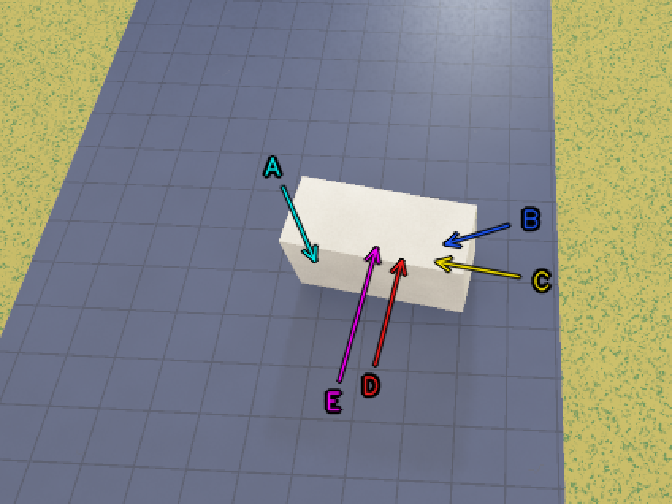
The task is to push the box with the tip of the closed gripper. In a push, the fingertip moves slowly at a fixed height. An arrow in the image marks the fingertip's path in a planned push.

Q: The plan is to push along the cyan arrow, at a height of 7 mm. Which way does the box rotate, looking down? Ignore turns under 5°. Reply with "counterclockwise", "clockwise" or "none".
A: counterclockwise
